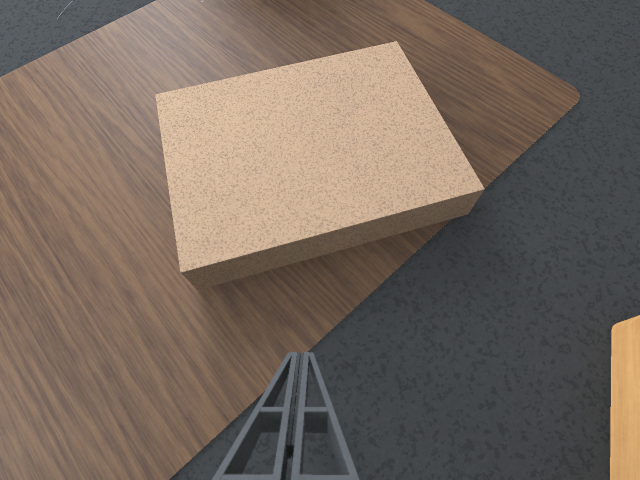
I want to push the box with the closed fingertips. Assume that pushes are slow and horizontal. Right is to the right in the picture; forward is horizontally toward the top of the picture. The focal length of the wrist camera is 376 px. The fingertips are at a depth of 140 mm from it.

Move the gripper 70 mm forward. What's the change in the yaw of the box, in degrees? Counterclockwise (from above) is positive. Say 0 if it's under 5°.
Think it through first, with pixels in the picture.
The push goes from (300, 357) to (303, 198).
In the picture, it goes mostly up.
The center of mass is at (307, 152). Projected to the push's height, it's at (307, 147).
The push's line passes through the center of mass.
Pushing up, through the center of mass, slides it with almost no turn.
Answer: 0

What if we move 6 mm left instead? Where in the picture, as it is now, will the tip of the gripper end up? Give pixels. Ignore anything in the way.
(284, 357)
